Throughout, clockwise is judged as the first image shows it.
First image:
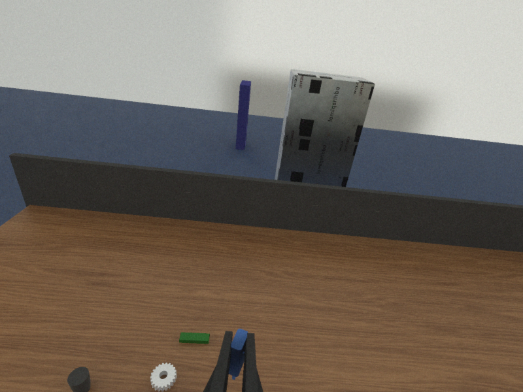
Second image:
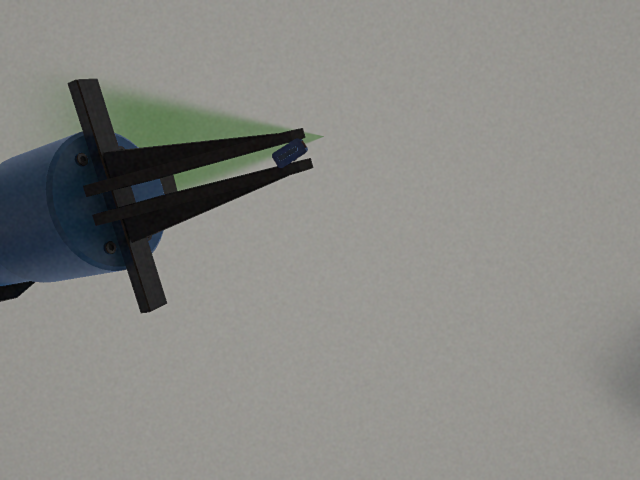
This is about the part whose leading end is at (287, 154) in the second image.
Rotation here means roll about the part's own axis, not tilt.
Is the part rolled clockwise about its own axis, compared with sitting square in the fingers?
yes

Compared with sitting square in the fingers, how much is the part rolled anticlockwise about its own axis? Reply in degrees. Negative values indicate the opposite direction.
-17
